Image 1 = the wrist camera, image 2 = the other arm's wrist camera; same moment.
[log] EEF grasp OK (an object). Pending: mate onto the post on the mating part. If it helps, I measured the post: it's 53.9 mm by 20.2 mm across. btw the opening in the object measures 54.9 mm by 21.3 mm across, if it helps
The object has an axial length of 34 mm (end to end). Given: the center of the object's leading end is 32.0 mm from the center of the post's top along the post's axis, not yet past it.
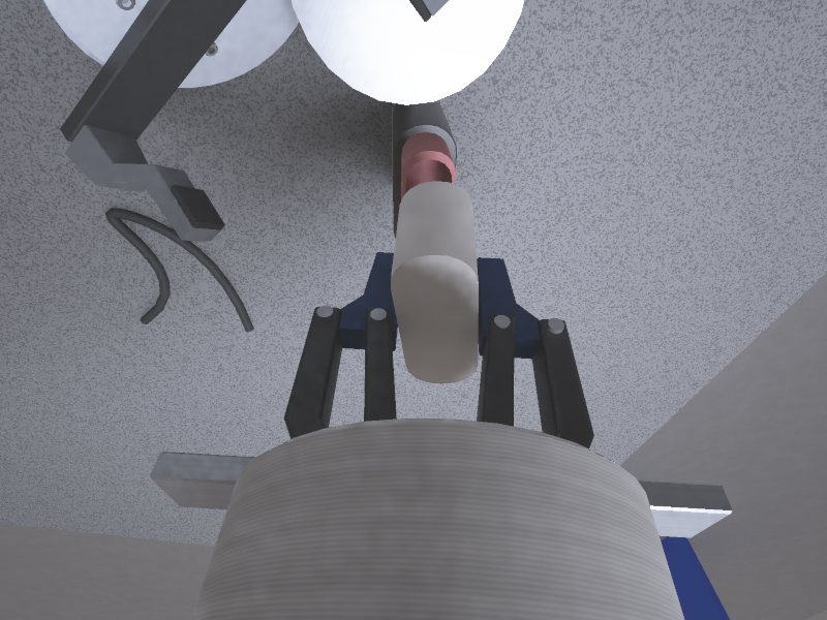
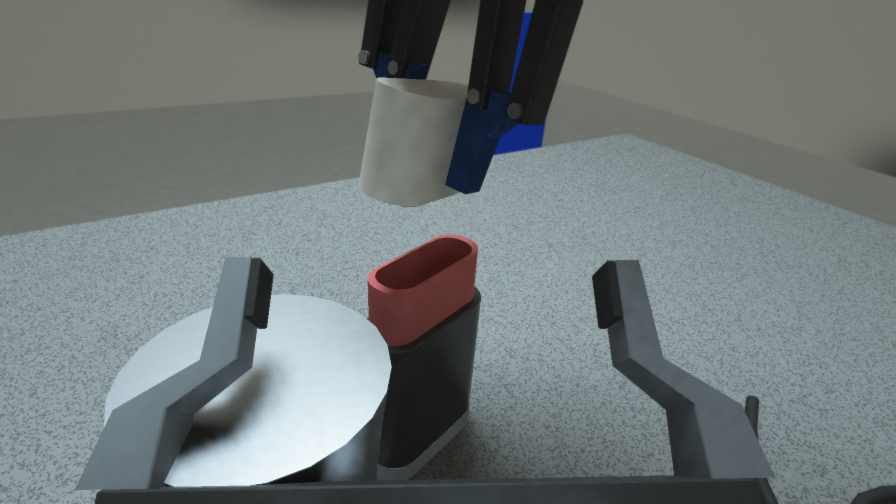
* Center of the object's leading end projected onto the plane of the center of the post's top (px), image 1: (432, 213)
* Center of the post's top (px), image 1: (427, 217)
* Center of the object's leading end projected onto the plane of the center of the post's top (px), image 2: (419, 261)
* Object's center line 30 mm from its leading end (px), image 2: (441, 102)
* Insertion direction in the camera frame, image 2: [-0.06, 0.87, 0.50]
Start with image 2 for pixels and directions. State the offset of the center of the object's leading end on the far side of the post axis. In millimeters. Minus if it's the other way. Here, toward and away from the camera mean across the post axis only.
0.0
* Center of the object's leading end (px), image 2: (422, 185)
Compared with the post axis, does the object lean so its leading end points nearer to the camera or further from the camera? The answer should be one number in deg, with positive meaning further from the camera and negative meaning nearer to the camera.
-4
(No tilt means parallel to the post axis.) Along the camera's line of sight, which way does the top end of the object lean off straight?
Away from the camera
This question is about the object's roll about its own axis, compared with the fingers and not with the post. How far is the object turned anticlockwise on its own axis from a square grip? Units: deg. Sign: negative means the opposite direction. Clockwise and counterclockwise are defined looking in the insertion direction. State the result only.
7
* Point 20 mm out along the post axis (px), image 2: (428, 215)
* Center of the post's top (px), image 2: (426, 261)
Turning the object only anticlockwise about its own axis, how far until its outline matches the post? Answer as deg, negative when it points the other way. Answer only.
-7
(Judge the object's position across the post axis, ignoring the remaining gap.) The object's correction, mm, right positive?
2.7 mm
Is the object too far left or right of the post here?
left
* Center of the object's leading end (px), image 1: (439, 254)
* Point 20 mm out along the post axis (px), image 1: (430, 241)
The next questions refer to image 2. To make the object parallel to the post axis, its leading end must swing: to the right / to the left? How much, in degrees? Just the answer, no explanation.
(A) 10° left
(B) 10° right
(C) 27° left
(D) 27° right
B
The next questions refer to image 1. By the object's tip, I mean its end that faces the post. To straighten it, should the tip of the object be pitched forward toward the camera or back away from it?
The tip should be pitched back away from the camera.
